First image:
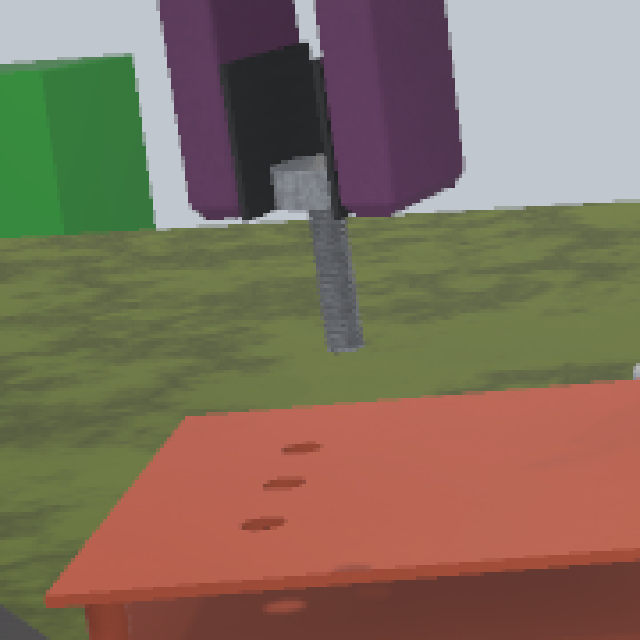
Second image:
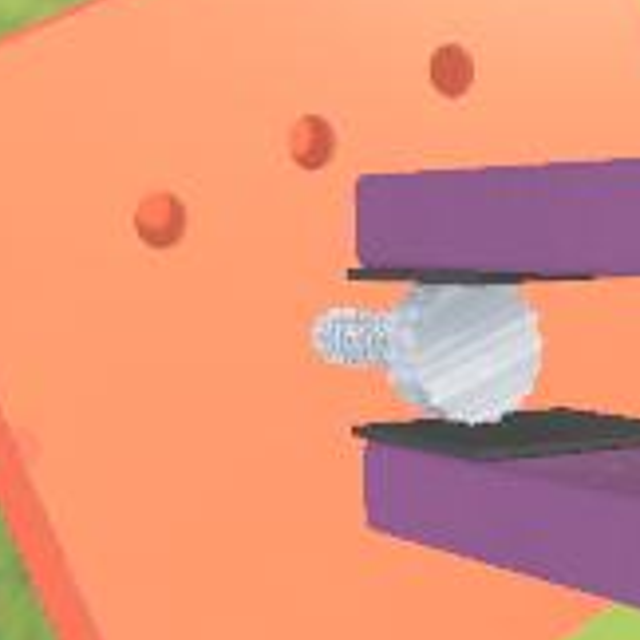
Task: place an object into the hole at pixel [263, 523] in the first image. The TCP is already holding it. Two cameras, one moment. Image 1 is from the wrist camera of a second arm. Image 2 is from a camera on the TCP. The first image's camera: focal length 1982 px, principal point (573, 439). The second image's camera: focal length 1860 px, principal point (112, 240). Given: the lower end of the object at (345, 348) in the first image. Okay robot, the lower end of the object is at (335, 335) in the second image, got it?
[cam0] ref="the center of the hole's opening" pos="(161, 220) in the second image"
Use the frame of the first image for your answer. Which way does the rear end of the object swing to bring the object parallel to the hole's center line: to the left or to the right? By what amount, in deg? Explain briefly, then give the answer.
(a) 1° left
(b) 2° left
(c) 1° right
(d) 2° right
Leading end at (345, 348)
20 mm back along its center line: (323, 191)
If it were straight, that would be at (327, 189)
The difference has a component of 4.4 px to the left
At about 8.17 px/mm, that's 4.4 / 8.17 = 0.5 mm
Its rear end leans asin(0.5 / 20) = 1° that way, so its leading end points to the right
Answer: c
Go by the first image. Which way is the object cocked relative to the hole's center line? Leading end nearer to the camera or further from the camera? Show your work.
If it were straight, the object would be seen about 79° from end-on
It's seen about 76° from end-on
Its rear end leans 79 - 76 = 3° nearer to the camera, so its leading end points further from the camera
Answer: Further
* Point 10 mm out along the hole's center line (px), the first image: (254, 448)
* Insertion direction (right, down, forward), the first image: [0.08, 0.97, 0.24]
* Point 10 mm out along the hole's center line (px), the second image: (208, 218)
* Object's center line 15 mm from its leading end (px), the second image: (422, 344)
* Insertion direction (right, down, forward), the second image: [-0.42, 0.01, 0.91]
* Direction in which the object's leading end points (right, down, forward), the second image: [-0.37, 0.00, 0.93]
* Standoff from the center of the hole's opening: 21.5 mm
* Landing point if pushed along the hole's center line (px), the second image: (222, 327)
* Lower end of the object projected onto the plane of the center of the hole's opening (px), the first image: (364, 511)
